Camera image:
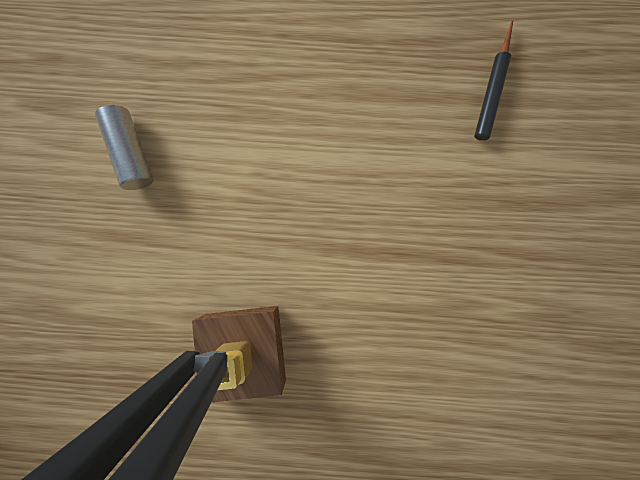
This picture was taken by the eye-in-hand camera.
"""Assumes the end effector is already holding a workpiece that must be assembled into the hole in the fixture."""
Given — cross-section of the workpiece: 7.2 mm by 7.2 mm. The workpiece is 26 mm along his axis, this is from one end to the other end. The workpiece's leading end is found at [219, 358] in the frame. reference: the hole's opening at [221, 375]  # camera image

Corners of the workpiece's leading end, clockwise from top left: [213, 350], [226, 351], [224, 365], [211, 364]
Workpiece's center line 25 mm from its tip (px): [202, 363]
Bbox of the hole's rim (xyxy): [213, 367, 229, 383]
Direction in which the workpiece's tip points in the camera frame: [-0.01, 0.26, 0.96]
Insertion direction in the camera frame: [0.01, 0.05, 1.00]
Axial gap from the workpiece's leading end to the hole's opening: 0.9 mm
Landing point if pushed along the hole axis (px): [219, 357]
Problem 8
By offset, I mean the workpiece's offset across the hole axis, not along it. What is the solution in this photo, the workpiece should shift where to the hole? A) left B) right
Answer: B
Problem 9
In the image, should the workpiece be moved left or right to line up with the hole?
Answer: Right
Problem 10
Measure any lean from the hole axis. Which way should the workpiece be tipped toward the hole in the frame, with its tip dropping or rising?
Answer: rising
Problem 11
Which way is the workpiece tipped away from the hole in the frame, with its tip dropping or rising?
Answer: dropping
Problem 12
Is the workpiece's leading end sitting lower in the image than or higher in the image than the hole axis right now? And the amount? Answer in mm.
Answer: Higher, 9.6 mm
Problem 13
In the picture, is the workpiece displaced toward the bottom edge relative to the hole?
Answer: No
